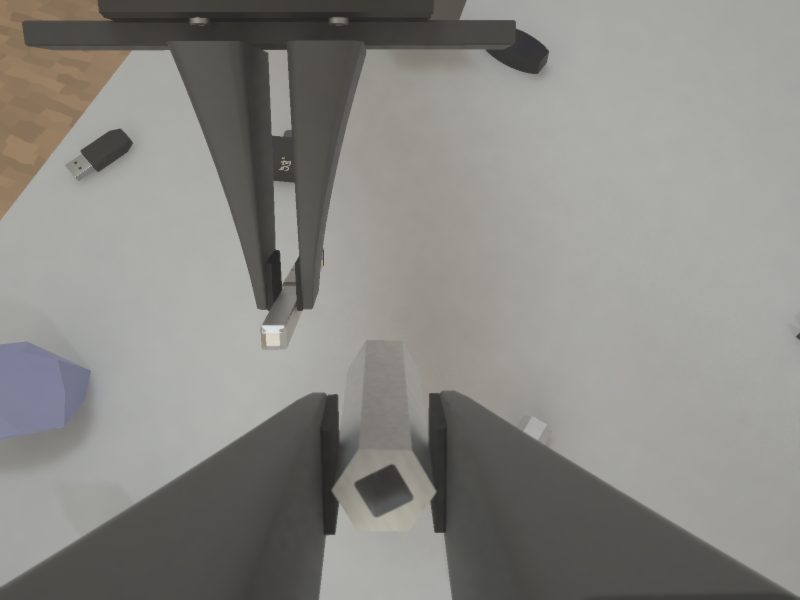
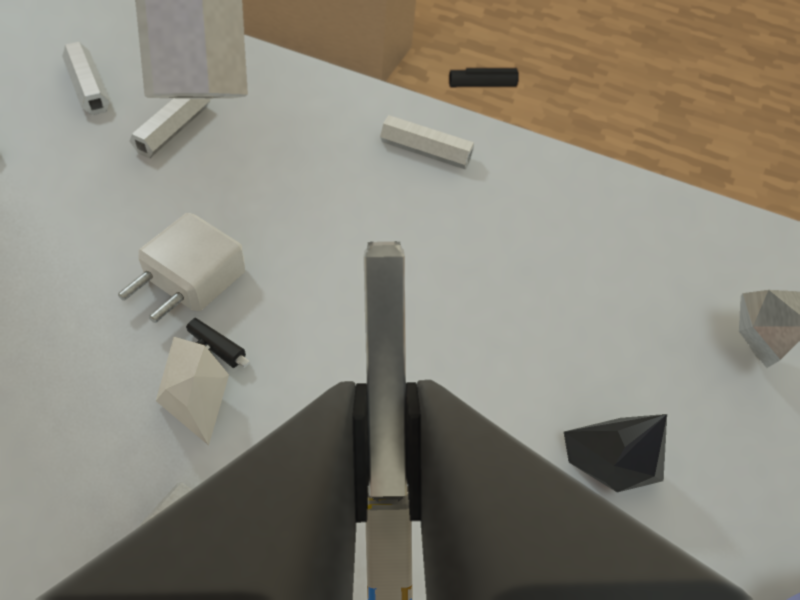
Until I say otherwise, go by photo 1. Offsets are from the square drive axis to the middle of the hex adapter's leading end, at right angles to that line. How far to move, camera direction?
7 mm away from the camera.
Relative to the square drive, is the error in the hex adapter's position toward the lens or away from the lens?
Toward the lens
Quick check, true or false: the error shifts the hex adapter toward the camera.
True
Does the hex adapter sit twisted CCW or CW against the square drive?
It sits twisted 28° CCW.
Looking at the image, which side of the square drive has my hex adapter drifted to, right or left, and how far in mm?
Right, 26 mm
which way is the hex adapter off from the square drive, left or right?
right
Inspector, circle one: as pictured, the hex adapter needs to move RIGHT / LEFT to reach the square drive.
Left
